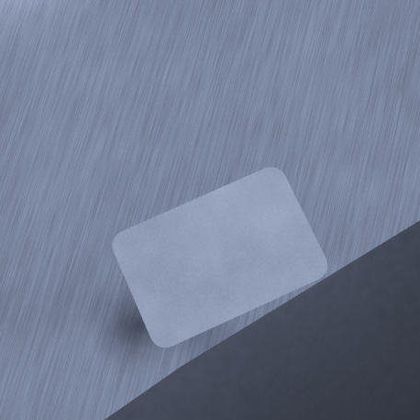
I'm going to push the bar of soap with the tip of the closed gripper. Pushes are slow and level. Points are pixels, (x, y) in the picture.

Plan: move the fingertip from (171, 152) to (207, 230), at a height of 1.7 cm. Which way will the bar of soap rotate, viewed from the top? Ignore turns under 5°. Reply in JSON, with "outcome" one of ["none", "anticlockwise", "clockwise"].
{"outcome": "none"}
